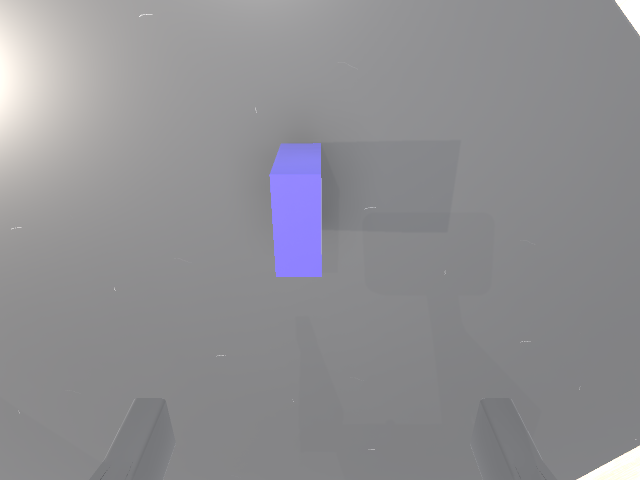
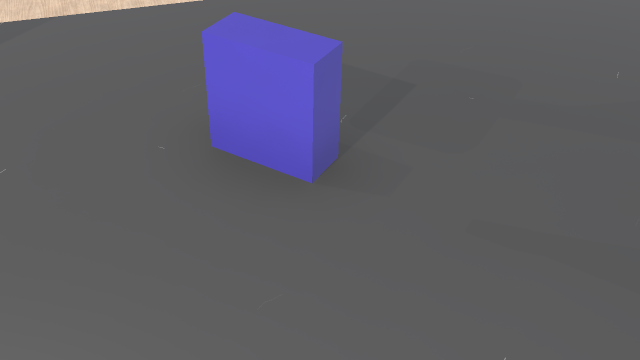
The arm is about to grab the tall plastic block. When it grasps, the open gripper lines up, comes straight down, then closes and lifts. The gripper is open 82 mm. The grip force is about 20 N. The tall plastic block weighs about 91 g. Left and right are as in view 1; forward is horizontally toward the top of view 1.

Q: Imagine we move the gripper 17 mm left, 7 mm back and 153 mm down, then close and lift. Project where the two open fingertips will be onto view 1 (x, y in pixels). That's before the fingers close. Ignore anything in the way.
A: [226, 217] and [361, 217]

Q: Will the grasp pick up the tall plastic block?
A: Yes
